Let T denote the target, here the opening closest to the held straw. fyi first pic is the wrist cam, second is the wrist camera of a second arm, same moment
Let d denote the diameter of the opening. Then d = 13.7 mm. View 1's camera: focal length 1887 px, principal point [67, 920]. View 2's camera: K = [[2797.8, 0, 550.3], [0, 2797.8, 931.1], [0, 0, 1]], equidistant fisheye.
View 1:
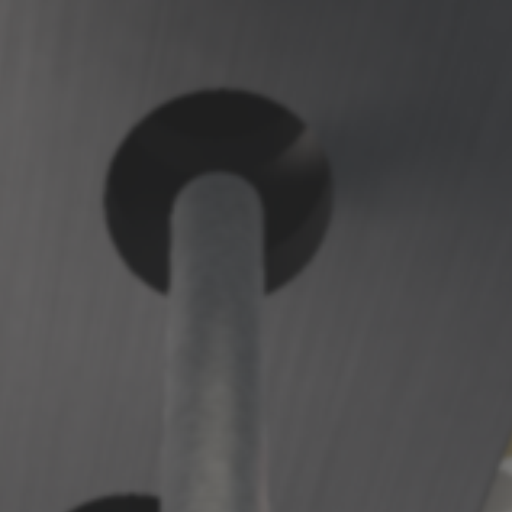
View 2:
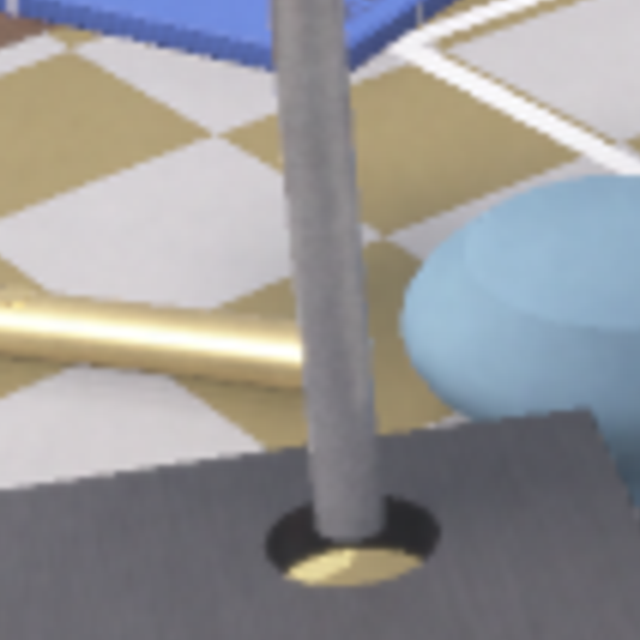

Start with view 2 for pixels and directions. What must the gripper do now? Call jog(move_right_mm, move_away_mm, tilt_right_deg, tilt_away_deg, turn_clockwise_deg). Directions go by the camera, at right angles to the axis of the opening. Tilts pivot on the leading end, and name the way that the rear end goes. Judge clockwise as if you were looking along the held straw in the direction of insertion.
jog(0.0, 0.1, 0, 0, 0)
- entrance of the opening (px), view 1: [218, 202]
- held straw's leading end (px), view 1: [217, 215]
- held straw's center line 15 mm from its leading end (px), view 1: [216, 356]
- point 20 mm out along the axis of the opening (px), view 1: [216, 394]
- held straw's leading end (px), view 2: [350, 523]
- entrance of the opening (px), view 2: [352, 538]
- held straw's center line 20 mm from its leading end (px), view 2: [330, 290]
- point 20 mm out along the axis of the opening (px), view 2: [331, 307]
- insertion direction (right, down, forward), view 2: [0.04, 0.77, 0.63]
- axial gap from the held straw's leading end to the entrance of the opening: 1.4 mm
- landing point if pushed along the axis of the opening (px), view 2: [351, 538]
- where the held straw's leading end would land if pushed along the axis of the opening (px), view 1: [217, 203]
